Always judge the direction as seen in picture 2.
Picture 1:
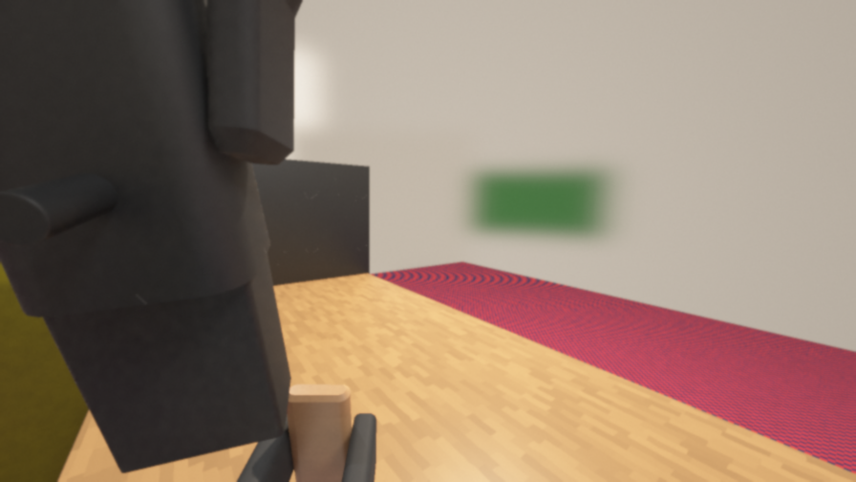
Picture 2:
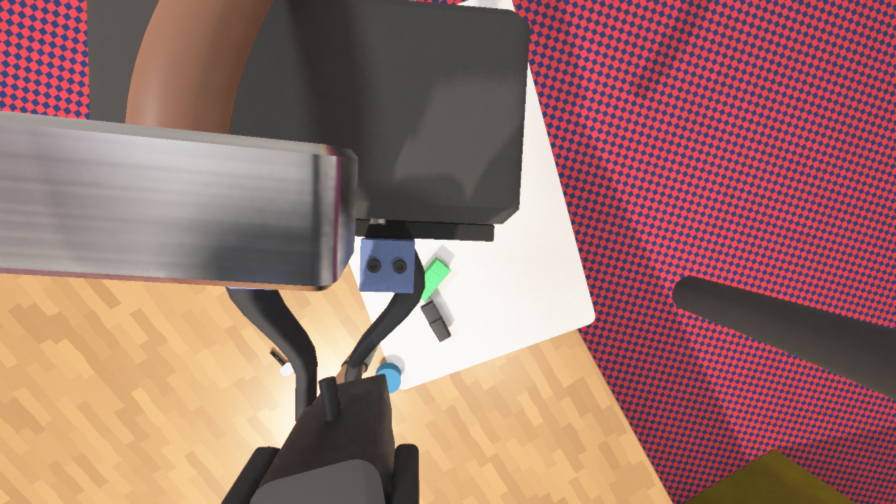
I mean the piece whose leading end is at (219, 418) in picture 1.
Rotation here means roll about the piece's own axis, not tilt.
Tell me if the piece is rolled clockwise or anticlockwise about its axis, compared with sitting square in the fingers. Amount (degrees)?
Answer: Anticlockwise, 12°
